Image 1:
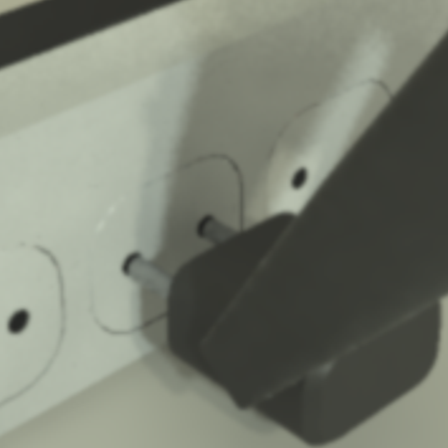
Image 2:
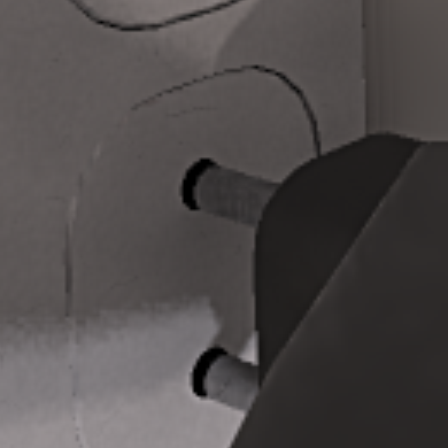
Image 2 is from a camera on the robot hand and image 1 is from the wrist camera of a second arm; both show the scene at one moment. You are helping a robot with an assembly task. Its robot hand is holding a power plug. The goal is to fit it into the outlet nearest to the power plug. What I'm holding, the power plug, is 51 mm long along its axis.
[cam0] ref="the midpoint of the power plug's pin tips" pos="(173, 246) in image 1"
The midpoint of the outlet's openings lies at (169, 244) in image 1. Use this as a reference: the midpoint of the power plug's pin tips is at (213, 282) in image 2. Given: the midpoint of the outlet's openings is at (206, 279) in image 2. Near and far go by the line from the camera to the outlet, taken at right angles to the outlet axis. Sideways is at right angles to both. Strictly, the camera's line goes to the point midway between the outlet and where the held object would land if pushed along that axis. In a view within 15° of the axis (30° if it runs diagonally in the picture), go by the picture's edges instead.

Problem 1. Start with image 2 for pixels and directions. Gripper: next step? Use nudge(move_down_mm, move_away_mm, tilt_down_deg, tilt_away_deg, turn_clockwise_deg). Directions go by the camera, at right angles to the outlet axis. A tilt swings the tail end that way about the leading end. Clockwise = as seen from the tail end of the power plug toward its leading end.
nudge(-0.1, 0.0, 0, 0, 0)
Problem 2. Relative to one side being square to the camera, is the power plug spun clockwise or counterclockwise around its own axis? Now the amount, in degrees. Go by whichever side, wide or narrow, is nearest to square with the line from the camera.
34 deg counterclockwise
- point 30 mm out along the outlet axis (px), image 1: (283, 311)
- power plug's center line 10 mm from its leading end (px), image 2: (289, 309)
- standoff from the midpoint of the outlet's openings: 1.0 mm
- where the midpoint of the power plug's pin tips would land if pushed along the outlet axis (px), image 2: (206, 280)
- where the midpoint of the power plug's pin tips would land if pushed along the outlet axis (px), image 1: (169, 244)
